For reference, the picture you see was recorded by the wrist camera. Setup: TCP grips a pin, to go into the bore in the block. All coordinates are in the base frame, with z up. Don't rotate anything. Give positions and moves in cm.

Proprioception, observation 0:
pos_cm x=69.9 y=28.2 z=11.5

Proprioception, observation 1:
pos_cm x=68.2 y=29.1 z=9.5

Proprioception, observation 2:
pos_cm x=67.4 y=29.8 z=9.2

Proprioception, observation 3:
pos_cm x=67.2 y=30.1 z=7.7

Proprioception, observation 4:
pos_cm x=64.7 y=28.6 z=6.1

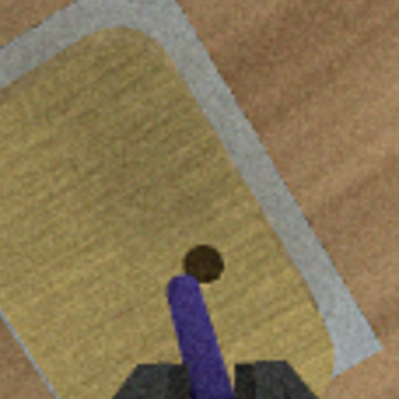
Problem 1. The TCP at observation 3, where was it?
x=67.2 y=30.1 z=7.7
